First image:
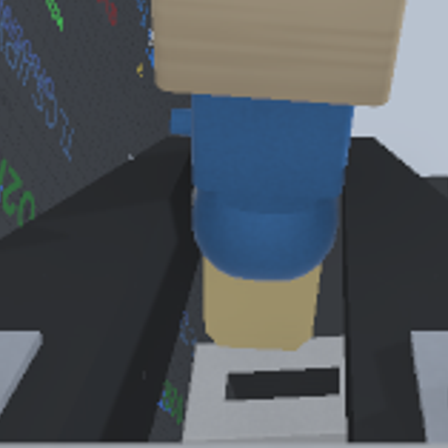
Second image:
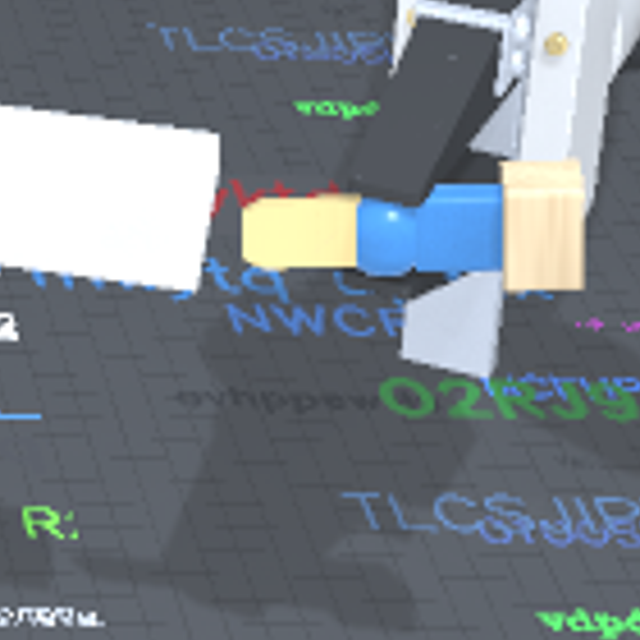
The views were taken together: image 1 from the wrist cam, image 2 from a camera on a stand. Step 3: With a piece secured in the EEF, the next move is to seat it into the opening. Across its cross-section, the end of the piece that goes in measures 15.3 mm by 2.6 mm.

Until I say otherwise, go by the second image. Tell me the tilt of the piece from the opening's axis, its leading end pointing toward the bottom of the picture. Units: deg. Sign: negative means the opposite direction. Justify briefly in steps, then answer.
Leading end at (242, 234)
50 mm back along its center line: (490, 227)
If it were straight, that would be at (485, 266)
The difference has a component of 39.9 px toward the top of the picture
At about 4.89 px/mm, that's 39.9 / 4.89 = 8.2 mm
Its rear end leans asin(8.2 / 50) = 9° that way, so its leading end points toward the bottom of the picture
So: 9

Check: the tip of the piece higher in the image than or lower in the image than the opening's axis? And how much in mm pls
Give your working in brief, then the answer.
Leading end at (242, 234), opening at (208, 212)
Gap along the axis ≈ 7.6 mm
Pushed straight in, it lands at (206, 229)
Its miss has a component of 16.7 px toward the bottom of the picture
Scale that way ≈ 4.82 px/mm
Offset = 16.7 / 4.82 = 3.5 mm
So: lower, 3.5 mm

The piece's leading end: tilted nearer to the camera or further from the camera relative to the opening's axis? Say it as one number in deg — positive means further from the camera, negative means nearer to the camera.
6
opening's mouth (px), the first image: (282, 383)
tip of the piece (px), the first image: (257, 343)
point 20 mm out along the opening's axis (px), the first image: (262, 303)
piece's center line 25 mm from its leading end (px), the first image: (265, 229)
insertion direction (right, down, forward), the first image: [0.10, 0.76, 0.64]
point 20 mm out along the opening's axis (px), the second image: (304, 225)
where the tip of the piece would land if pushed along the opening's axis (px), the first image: (265, 371)
